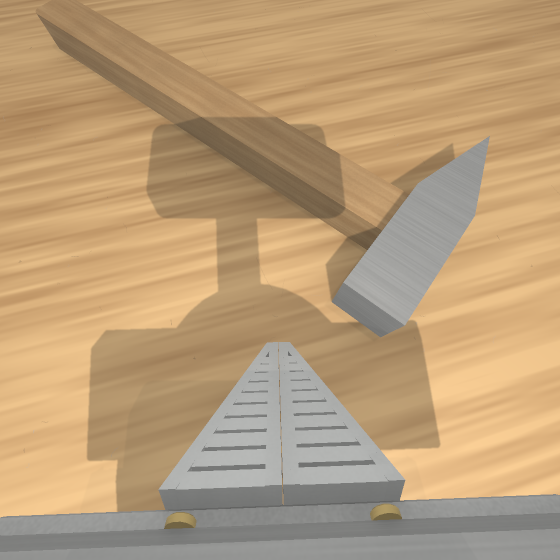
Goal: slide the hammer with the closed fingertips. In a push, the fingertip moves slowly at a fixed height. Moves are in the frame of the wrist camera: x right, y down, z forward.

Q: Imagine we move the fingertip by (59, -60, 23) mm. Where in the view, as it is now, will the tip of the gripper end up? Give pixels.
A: (409, 201)

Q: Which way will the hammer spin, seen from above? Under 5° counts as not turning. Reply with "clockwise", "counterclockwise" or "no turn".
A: counterclockwise
